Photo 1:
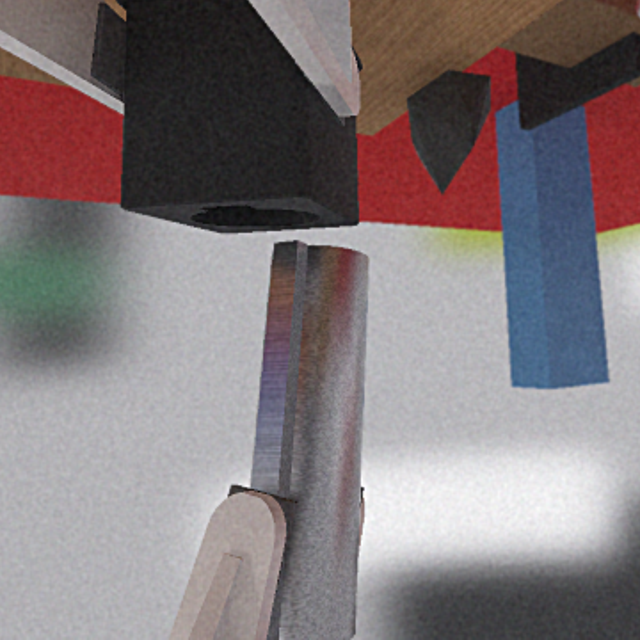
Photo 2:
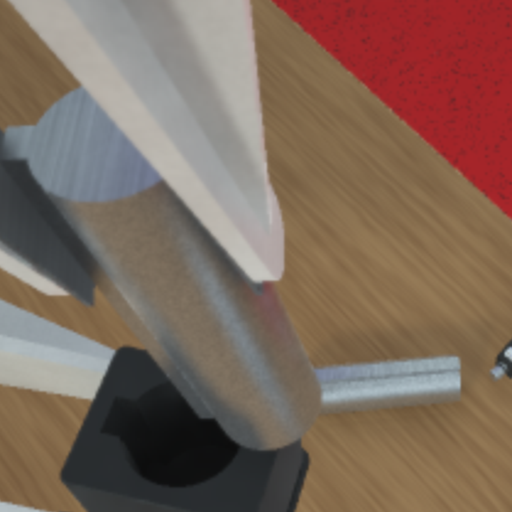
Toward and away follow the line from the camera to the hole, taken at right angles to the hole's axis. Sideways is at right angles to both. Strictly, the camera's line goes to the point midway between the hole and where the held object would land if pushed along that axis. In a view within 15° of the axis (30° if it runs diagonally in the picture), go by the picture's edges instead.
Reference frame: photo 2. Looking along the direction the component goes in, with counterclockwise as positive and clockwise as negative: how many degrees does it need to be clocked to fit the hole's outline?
-13°

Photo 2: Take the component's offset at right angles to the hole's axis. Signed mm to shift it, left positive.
15.7 mm

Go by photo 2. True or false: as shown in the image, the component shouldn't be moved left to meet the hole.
False

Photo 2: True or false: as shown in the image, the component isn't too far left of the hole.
True

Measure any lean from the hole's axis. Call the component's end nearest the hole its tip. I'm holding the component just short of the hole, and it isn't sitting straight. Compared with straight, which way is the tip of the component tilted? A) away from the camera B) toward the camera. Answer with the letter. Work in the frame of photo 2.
B

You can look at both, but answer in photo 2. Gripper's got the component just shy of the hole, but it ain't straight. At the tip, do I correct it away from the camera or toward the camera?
Away

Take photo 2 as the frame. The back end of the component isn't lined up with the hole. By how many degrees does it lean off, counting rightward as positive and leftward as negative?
-10°

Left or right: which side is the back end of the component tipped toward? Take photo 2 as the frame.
Left
